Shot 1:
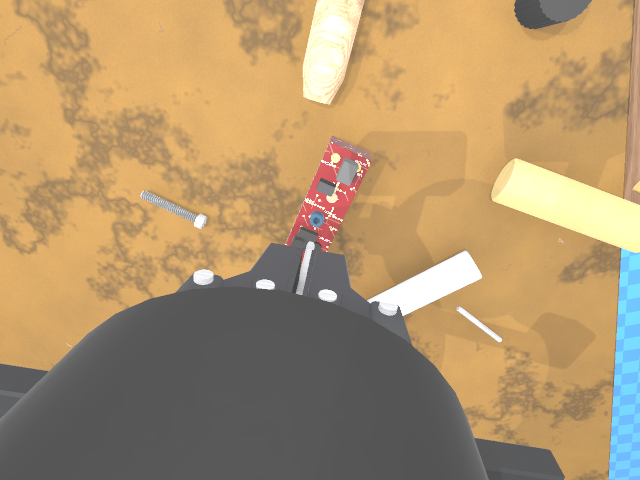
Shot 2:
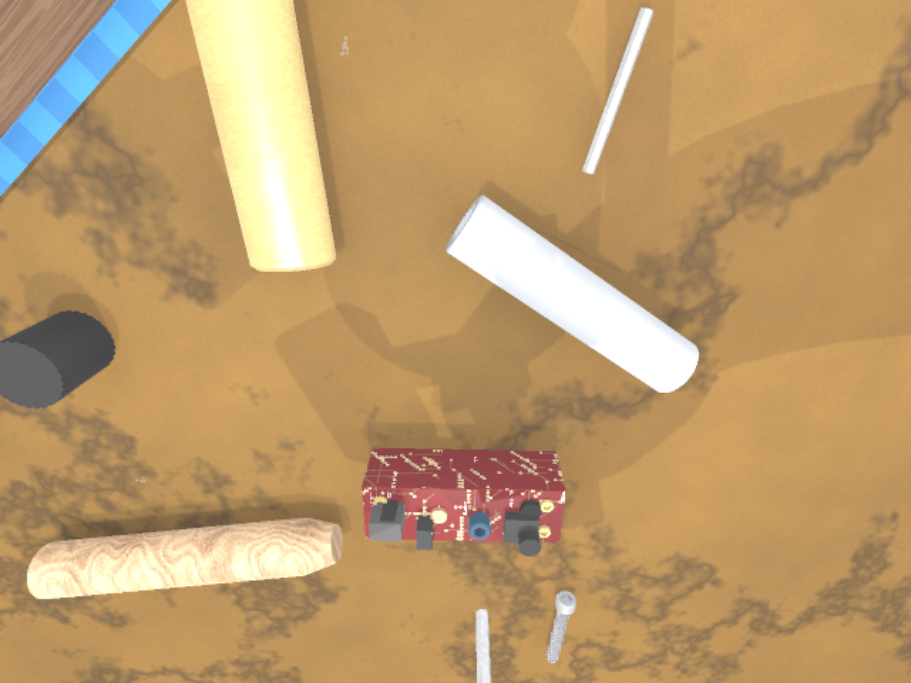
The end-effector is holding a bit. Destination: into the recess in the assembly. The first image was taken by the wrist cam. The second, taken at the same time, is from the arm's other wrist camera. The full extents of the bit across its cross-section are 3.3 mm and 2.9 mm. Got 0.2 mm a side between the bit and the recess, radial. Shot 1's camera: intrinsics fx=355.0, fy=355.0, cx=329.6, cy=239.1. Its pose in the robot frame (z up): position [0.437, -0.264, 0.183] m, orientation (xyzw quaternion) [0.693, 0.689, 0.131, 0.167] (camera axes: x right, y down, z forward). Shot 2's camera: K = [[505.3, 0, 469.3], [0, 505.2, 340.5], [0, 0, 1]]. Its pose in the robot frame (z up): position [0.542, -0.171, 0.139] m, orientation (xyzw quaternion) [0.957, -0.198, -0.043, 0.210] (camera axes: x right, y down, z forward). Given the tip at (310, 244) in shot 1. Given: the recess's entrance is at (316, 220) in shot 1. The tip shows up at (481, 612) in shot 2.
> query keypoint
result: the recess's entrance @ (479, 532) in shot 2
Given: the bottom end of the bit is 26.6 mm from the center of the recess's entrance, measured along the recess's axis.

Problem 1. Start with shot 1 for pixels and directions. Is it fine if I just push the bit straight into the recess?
Not yet. Turn the bit 15° clockwise, as seen from its rear end. Then guide it straight in.
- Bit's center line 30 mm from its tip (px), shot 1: (302, 283)
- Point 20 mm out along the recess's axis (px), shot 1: (312, 237)
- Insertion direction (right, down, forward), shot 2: [0.00, -0.42, 0.91]
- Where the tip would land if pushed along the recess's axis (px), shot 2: (479, 532)
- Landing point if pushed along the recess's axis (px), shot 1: (316, 221)
